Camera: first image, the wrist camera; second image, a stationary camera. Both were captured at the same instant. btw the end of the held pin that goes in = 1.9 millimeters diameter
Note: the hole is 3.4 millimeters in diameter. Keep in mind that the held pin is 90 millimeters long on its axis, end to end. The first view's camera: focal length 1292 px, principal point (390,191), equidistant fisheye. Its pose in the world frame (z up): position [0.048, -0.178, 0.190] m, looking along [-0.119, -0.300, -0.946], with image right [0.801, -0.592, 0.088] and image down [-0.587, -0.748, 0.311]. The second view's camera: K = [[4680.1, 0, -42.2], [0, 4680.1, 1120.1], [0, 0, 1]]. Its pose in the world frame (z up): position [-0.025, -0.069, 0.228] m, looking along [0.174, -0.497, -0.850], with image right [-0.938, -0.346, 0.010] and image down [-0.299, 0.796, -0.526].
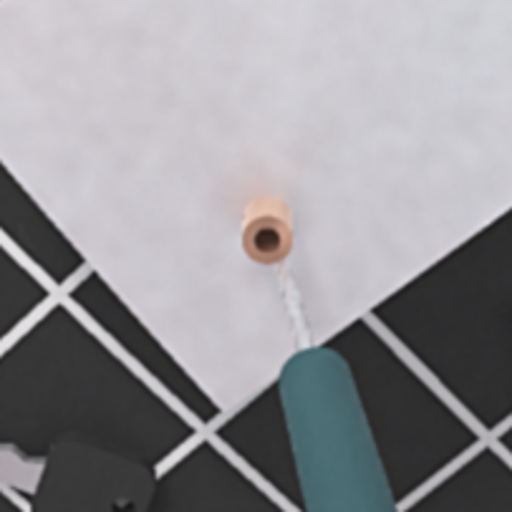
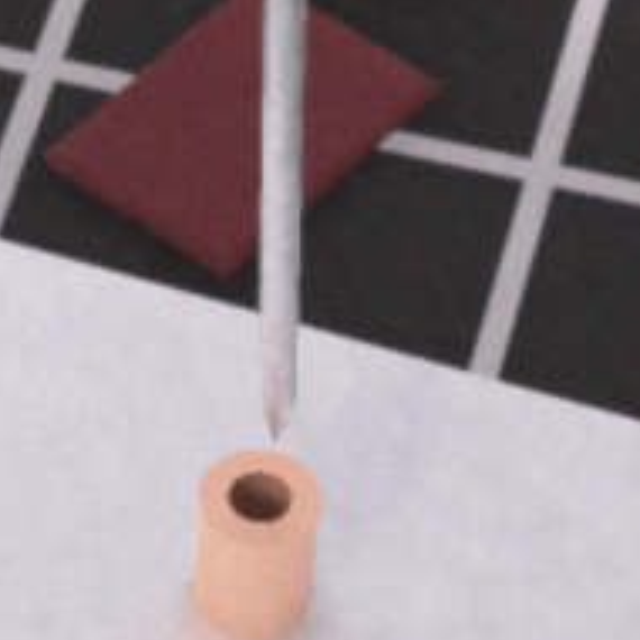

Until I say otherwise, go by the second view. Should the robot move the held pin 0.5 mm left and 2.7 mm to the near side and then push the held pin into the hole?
Not yet. Swing the held pin's back end 3° right and 4° to the near side, pivoting on its tip. Then make that move, and guide it straight in.
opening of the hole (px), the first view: (267,240)
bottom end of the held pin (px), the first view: (281,259)
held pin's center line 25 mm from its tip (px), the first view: (304,342)
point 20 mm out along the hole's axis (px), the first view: (267,302)
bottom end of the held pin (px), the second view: (276,439)
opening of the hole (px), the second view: (260,497)
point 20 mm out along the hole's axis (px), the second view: (286,234)
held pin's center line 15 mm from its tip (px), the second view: (280,227)
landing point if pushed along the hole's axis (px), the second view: (274,458)
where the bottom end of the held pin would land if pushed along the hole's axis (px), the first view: (281,255)
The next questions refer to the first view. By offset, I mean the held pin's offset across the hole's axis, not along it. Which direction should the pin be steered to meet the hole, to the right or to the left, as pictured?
It should be steered to the left.
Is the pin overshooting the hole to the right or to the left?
right
